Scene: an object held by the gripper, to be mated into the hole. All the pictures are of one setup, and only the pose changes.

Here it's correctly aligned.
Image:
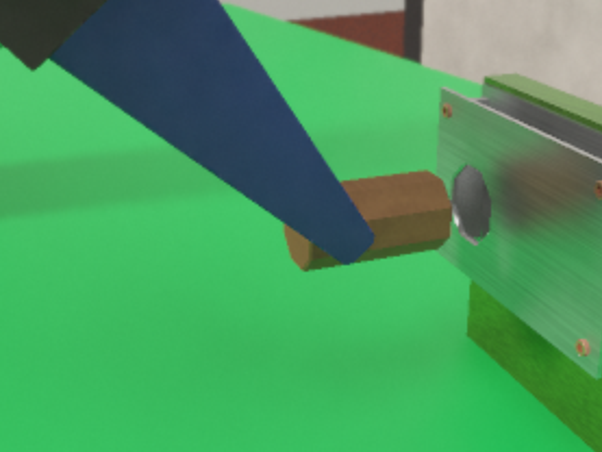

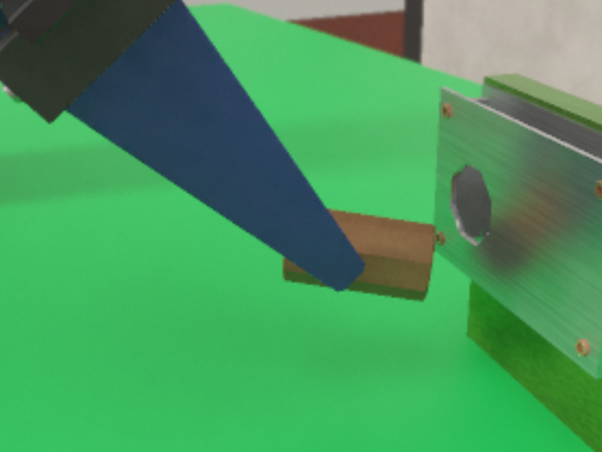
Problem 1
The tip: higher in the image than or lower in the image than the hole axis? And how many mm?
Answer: 14.5 mm lower
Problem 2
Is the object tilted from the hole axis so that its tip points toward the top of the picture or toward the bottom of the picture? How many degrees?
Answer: 17.8 deg down
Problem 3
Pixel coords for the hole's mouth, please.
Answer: [470, 204]
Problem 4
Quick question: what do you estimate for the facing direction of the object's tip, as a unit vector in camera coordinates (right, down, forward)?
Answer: [0.99, 0.15, -0.02]

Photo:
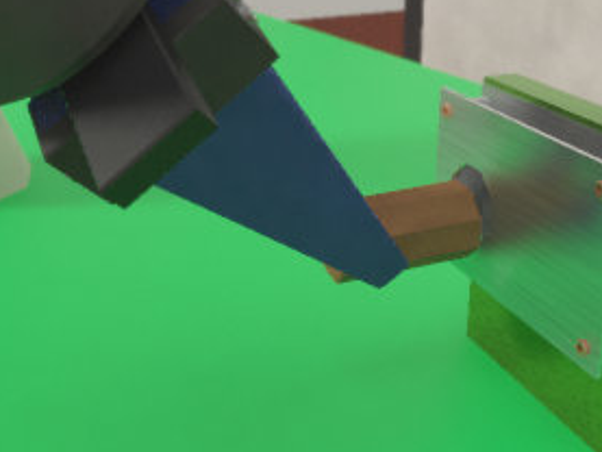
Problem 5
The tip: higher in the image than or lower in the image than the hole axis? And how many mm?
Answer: 3.6 mm lower
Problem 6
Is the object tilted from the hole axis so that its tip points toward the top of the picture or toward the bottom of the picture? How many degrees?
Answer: 2.0 deg up
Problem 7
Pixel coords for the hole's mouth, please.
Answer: [470, 204]
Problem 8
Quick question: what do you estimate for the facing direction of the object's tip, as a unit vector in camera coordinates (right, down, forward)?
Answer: [0.93, -0.18, 0.32]
